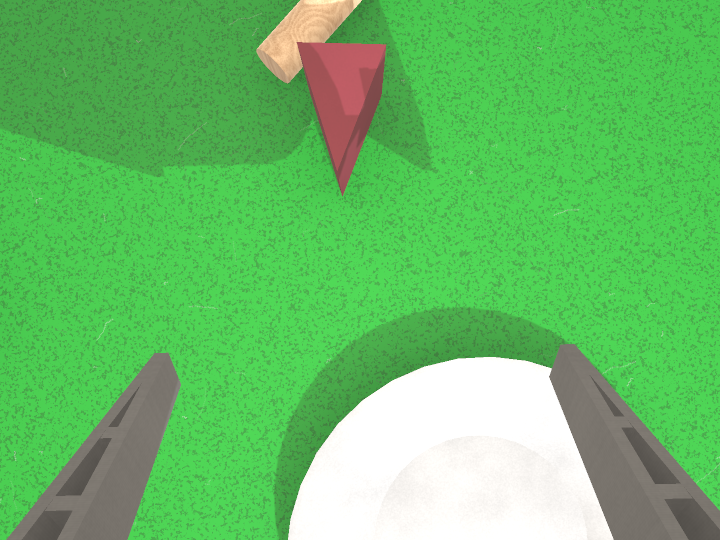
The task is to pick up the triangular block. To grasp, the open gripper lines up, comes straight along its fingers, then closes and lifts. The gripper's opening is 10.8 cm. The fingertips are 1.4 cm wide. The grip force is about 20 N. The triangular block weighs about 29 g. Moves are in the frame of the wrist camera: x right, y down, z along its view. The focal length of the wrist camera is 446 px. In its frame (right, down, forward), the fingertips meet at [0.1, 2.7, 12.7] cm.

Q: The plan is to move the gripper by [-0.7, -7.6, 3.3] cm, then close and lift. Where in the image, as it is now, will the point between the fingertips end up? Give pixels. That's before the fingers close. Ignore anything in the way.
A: [342, 133]

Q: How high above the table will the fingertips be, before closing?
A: 4.2 cm

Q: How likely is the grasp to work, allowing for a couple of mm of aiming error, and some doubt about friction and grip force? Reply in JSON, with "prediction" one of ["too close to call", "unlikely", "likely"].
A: {"prediction": "too close to call"}
